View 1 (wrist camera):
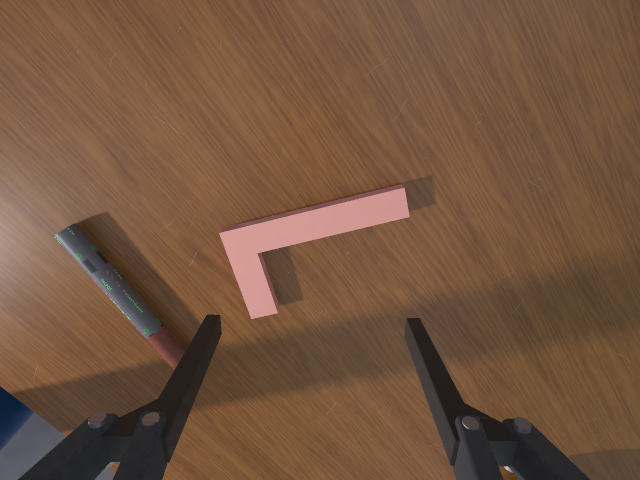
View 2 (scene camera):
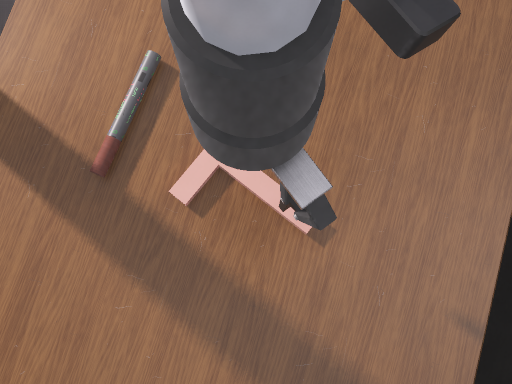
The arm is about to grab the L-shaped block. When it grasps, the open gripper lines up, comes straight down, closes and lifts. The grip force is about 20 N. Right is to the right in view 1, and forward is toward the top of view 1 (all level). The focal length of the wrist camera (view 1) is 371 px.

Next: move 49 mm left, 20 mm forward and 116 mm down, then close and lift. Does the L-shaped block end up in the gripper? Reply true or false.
false

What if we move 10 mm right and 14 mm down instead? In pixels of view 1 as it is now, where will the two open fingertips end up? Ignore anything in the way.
(250, 307) and (420, 310)

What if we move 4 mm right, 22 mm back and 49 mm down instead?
(251, 308) and (390, 311)

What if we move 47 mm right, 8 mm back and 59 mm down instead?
(325, 279) and (460, 281)

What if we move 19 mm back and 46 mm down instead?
(243, 306) and (384, 308)

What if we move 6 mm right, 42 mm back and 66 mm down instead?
(261, 321) and (387, 323)

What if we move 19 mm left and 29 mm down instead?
(197, 292) and (356, 295)

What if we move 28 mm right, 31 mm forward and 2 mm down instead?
(282, 257) and (477, 260)
